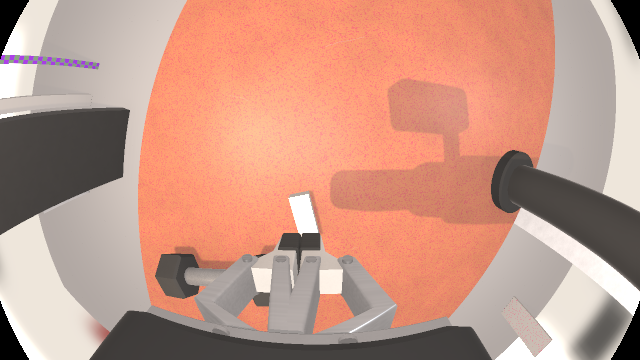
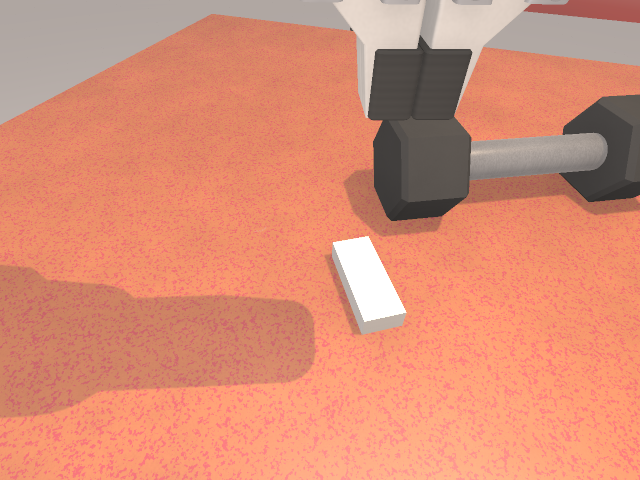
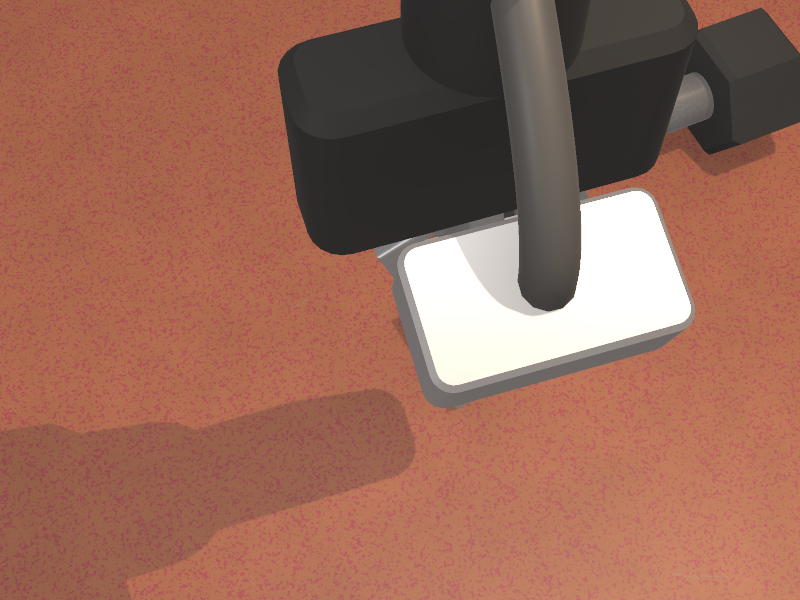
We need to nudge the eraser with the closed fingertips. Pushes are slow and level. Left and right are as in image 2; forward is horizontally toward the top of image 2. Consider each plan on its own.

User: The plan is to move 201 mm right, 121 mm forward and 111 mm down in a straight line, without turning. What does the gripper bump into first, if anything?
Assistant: The dumbbell

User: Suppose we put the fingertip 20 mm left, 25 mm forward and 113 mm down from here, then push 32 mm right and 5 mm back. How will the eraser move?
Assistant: It slides, and turns counterclockwise by about 40° (seen from above).

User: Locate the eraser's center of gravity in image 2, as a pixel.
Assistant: [365, 281]
